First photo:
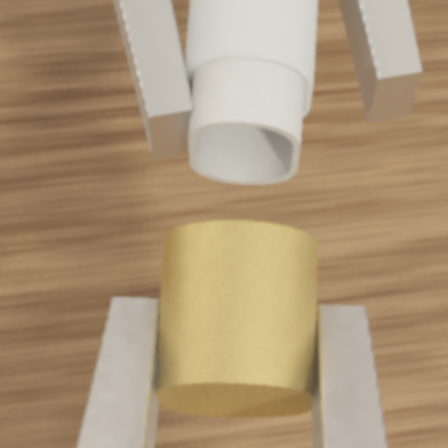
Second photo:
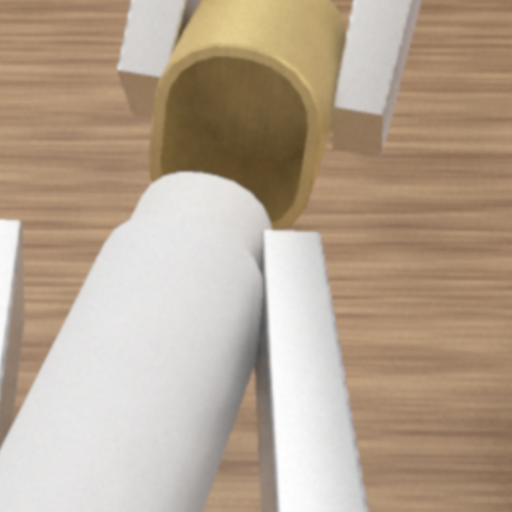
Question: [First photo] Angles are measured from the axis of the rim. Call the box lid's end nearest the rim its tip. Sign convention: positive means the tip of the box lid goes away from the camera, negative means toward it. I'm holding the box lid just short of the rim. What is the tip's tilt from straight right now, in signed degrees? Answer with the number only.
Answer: -3.6

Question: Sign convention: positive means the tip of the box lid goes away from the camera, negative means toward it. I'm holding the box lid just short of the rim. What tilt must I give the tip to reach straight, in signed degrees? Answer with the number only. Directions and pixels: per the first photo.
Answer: 3.6

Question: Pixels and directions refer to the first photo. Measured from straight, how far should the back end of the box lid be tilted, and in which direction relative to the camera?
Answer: 3.6°, toward the camera

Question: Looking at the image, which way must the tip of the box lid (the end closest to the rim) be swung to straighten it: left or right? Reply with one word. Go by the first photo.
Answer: right

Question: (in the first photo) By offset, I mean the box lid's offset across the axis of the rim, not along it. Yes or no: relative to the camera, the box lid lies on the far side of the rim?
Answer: No

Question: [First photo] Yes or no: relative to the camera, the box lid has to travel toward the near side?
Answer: No
